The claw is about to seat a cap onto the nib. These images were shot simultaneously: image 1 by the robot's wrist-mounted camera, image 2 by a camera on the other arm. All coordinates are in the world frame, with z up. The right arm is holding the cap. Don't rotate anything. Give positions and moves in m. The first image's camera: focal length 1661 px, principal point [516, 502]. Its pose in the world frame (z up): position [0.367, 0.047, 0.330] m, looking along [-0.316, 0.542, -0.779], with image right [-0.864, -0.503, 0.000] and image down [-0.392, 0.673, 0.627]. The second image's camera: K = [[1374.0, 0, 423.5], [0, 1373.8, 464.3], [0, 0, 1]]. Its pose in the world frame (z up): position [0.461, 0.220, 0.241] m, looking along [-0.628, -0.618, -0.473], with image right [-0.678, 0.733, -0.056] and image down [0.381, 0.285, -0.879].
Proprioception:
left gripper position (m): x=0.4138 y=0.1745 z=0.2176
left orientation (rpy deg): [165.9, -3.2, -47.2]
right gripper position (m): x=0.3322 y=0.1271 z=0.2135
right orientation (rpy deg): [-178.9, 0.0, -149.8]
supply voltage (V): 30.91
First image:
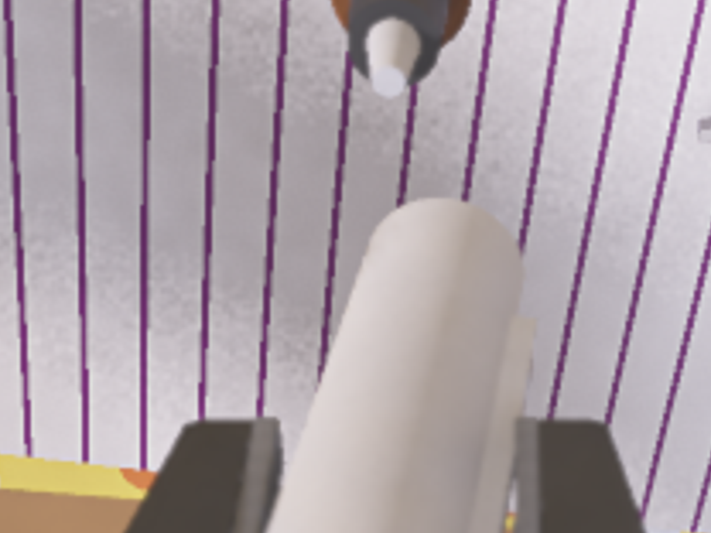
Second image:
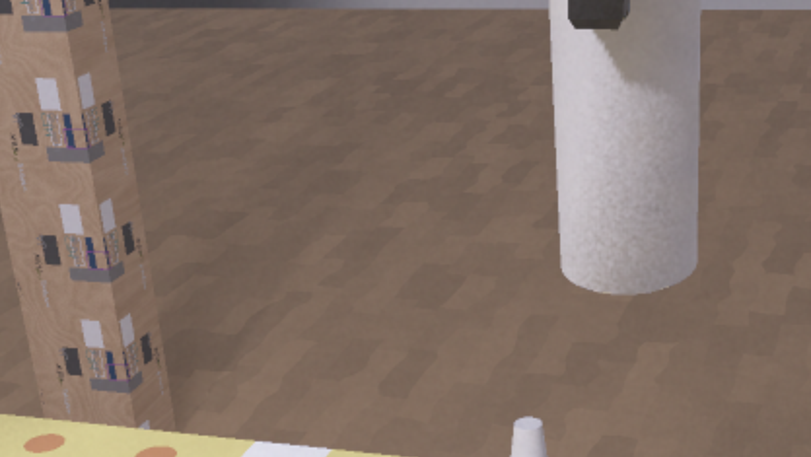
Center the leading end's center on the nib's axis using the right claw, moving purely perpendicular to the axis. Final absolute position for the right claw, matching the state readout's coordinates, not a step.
x=0.3437 y=0.1202 z=0.2135

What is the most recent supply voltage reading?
30.91 V
